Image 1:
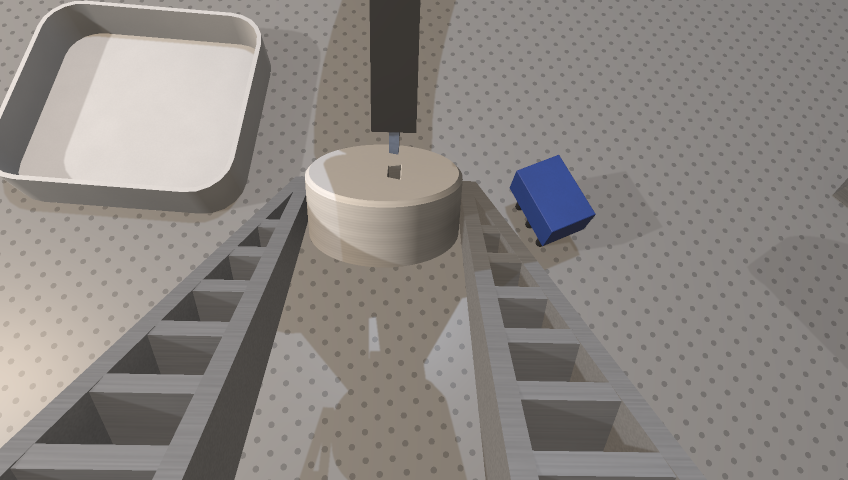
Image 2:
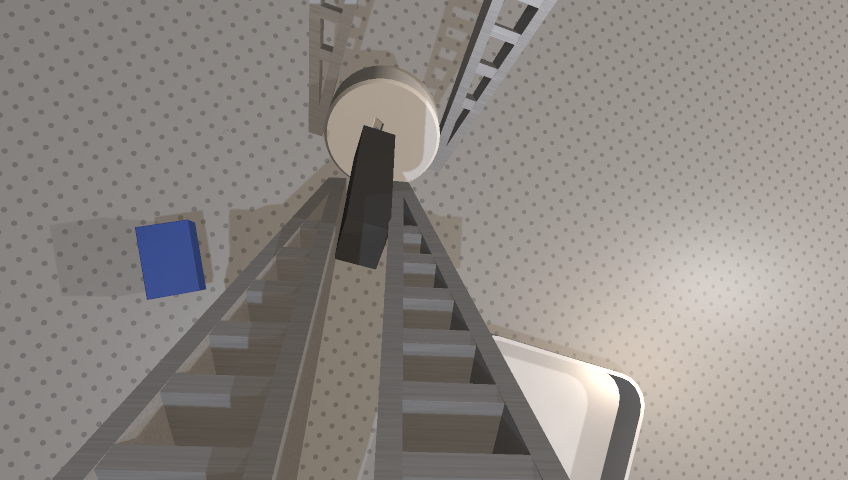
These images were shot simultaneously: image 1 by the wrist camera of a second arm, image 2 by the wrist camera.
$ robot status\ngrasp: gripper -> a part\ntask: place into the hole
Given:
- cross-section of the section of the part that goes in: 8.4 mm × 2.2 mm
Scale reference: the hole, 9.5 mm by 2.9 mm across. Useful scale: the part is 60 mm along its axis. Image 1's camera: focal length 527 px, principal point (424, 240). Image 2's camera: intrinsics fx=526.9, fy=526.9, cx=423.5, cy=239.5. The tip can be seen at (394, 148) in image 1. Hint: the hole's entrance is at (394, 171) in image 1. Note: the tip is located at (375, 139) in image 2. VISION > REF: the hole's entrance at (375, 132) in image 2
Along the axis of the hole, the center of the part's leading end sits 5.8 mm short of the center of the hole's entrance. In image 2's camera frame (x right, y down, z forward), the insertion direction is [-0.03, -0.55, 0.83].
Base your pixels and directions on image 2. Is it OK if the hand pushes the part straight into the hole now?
Yes. It's lined up and straight, so guide it straight in.
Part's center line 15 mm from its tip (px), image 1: (395, 83)
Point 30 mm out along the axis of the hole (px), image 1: (395, 39)
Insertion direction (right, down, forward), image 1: [-0.04, 0.87, 0.49]
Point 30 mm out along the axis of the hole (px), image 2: (370, 173)
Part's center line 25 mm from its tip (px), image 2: (370, 174)
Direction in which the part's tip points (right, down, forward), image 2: [-0.03, -0.55, 0.83]
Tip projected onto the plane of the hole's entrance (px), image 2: (376, 132)
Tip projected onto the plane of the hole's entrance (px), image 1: (394, 171)
